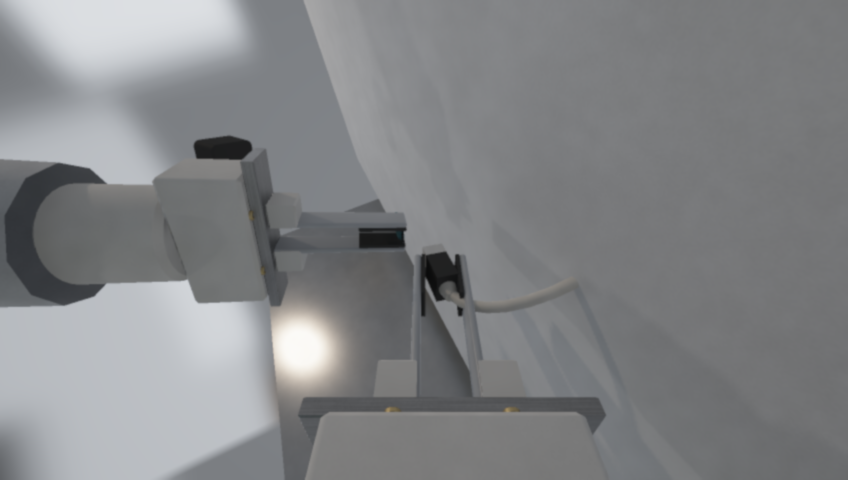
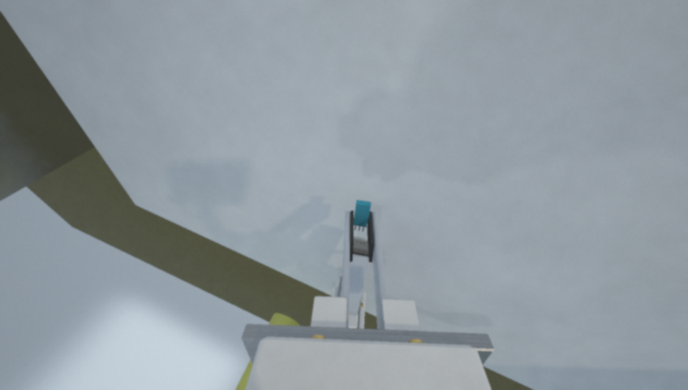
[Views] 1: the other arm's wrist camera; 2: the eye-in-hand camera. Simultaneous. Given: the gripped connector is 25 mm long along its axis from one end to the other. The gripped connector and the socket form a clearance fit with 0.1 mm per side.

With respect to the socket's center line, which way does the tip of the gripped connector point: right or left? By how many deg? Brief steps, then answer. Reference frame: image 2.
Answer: Tip at [358, 230]
20 mm back along its center line: [362, 208]
If it were straight, that would be at [363, 208]
The difference has a component of 0.5 px left
At about 1.7 px/mm, that's 0.5 / 1.7 = 0.3 mm
Its back end leans asin(0.3 / 20) = 1° that way, so its tip points right
=> 1° right
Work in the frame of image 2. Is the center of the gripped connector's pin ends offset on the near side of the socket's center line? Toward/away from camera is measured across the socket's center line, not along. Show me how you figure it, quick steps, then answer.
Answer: Image 2: tip at [358, 230], socket at [360, 242]
Image 1: tip at [403, 239], socket at [431, 257]
Let g be the gap along the axis, d the offset away from image 2's camera, and s the offset to the right in image 2
s ≈ -2.9 mm
In image 2 it looks 7.4 mm out along the axis: 0.61 g + 0.79 d + 0.01 s = 7.4
In image 1 it looks 16.8 mm out along the axis: 0.67 g - 0.22 d + 0.7 s = 16.8
Solving: g = 24.9 mm, d = -9.8 mm
=> yes
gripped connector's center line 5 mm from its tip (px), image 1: [401, 234]
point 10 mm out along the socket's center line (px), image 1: [426, 246]
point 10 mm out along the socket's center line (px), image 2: [362, 234]
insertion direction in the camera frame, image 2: [-0.08, 0.73, 0.67]
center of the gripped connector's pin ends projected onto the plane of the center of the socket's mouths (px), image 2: [354, 252]
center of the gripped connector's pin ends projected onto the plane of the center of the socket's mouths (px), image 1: [414, 265]
